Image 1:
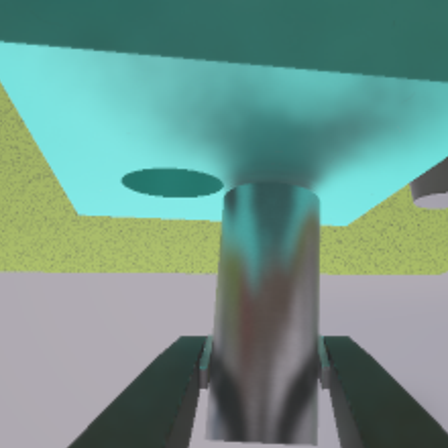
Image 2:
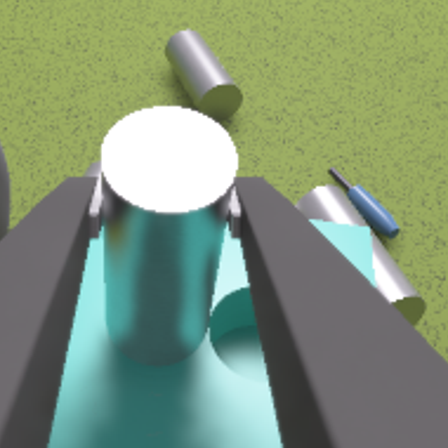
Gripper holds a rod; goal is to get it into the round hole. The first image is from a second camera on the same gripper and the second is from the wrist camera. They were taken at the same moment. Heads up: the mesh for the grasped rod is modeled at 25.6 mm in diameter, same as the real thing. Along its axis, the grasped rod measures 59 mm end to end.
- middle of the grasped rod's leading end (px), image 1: (271, 202)
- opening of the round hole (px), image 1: (173, 184)
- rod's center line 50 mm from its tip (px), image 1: (263, 401)
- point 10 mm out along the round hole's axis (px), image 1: (171, 221)
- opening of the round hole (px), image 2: (262, 331)
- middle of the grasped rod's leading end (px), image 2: (157, 313)
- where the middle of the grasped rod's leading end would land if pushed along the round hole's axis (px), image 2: (157, 324)
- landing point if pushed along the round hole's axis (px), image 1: (271, 186)
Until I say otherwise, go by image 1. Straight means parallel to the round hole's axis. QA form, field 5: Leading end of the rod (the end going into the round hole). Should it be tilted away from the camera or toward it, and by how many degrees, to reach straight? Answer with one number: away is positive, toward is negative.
-7°
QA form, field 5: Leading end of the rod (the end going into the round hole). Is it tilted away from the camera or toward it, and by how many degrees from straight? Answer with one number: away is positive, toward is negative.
7°
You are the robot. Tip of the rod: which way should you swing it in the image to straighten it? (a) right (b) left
b
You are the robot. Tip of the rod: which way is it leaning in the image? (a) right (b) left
a
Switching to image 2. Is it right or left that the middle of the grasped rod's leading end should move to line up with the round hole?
right
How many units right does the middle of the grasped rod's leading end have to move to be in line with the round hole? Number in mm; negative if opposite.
25.9
